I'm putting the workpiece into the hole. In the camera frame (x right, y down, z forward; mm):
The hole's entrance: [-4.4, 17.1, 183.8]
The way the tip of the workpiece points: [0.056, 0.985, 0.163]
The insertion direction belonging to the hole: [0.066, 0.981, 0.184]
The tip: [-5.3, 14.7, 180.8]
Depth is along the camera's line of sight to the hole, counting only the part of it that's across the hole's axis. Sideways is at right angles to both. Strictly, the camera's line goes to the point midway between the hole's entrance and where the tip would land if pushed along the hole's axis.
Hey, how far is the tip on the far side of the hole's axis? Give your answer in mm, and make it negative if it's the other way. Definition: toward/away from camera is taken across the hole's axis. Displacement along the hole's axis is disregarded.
-2
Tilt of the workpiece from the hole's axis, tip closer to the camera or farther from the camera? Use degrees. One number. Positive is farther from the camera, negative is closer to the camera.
-1
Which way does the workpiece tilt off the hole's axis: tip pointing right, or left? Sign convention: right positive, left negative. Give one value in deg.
-1
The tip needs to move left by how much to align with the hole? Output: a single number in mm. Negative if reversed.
-1
